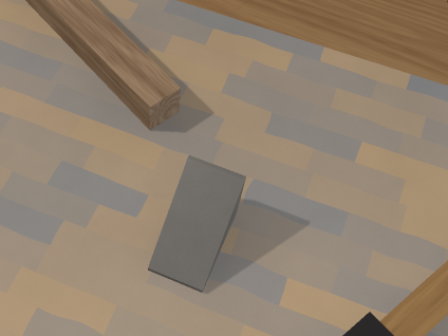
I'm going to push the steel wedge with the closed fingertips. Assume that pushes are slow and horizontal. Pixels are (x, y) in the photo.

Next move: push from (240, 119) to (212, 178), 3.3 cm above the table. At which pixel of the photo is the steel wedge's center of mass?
(200, 218)

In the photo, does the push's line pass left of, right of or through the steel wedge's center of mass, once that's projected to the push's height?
Through it

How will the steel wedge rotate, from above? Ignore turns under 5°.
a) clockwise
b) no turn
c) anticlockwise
b
